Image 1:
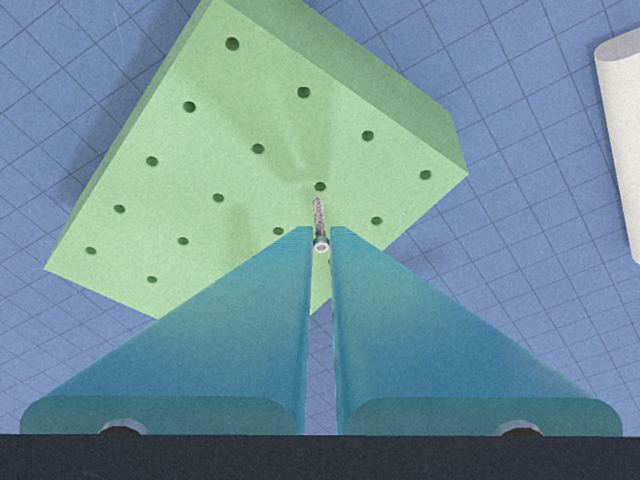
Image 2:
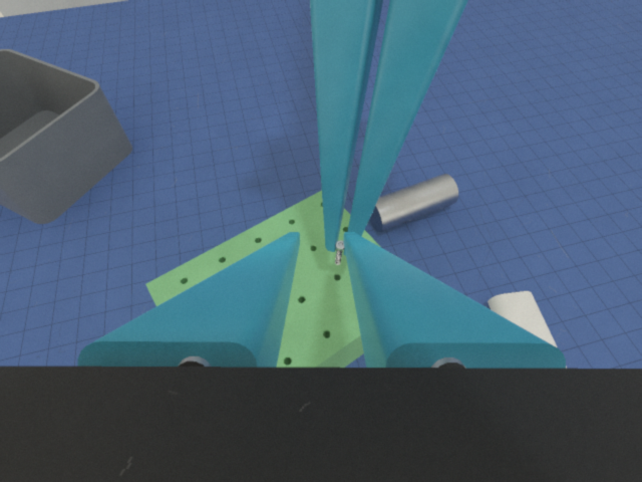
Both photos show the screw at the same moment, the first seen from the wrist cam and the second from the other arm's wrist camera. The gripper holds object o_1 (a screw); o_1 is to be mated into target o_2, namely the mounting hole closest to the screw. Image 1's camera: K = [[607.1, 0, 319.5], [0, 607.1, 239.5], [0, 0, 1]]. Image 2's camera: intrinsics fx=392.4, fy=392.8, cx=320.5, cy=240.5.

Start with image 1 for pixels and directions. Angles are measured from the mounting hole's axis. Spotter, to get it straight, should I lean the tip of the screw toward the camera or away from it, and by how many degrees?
Away from the camera, 3°

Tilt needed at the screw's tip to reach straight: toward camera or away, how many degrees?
Away, 3°

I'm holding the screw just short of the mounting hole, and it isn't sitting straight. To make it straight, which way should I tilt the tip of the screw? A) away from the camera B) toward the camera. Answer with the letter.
A

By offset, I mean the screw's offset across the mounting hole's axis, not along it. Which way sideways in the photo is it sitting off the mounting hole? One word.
left

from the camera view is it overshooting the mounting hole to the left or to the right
to the left

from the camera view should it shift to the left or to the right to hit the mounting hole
to the right

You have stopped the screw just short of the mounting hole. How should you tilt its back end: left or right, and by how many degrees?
Left, 4°

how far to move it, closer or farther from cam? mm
farther, 2.9 mm
